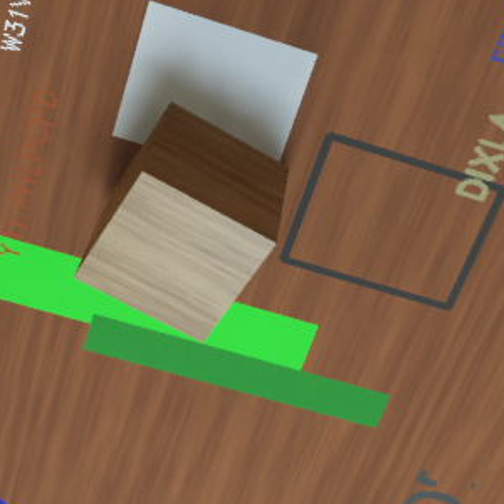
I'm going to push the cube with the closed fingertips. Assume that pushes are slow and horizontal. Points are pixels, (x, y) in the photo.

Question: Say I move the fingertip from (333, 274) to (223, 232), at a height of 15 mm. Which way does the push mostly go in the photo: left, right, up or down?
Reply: left

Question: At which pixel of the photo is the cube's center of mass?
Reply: (186, 220)

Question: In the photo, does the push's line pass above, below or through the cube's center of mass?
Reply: Through it

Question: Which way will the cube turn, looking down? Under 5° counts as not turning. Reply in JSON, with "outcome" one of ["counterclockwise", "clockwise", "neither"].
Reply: {"outcome": "neither"}
